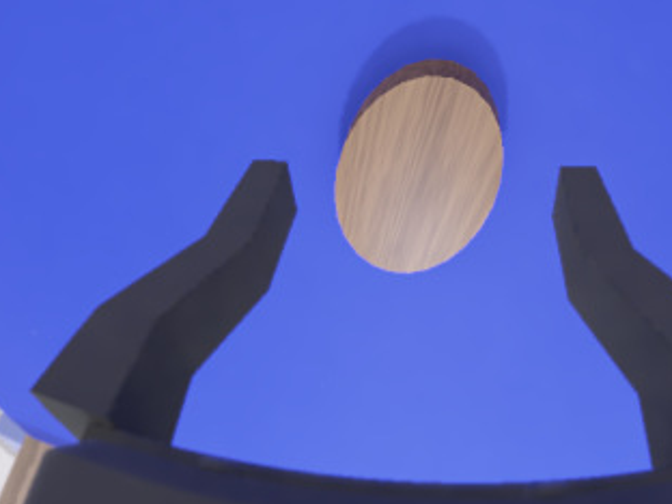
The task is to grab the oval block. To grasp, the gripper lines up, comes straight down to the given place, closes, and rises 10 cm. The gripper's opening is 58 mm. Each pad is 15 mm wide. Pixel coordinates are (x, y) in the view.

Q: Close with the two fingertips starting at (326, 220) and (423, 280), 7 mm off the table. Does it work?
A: No.
